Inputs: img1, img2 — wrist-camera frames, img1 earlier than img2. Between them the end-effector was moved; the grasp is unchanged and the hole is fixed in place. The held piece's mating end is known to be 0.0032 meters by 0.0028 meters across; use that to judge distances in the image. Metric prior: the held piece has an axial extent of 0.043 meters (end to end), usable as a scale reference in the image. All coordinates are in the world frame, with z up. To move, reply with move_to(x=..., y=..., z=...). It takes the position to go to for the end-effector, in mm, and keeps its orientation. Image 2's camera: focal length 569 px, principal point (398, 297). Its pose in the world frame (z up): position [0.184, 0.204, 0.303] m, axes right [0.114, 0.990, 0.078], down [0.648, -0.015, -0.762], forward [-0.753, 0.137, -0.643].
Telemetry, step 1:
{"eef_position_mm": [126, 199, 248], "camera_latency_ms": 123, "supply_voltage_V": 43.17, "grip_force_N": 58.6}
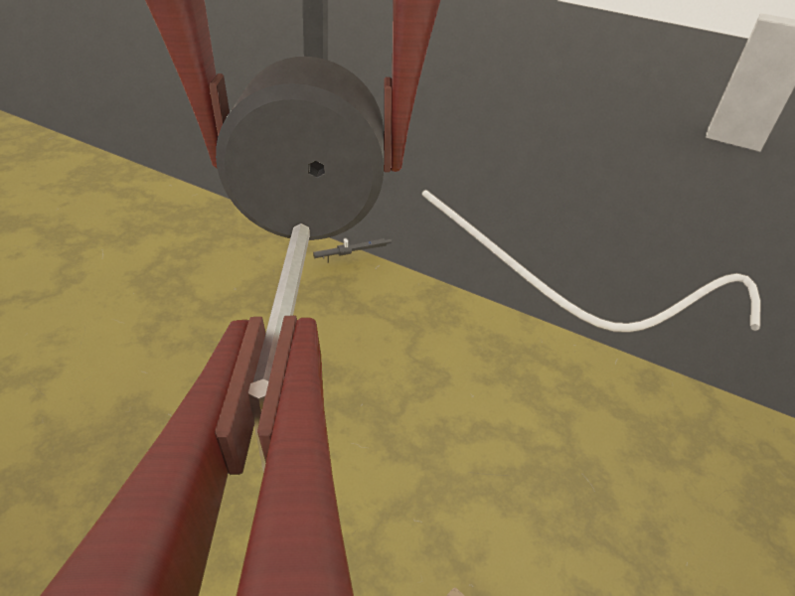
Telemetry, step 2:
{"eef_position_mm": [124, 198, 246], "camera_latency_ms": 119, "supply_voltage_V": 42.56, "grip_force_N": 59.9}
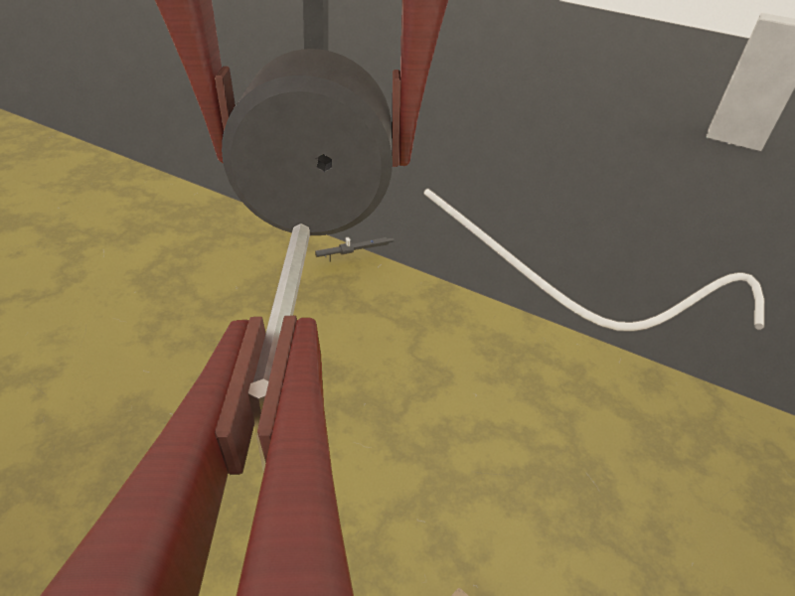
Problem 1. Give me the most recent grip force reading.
59.9 N
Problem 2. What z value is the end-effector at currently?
246 mm
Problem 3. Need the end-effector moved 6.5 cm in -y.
move_to(x=124, y=133, z=246)
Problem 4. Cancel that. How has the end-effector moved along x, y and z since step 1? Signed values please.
[-2, -1, -2]
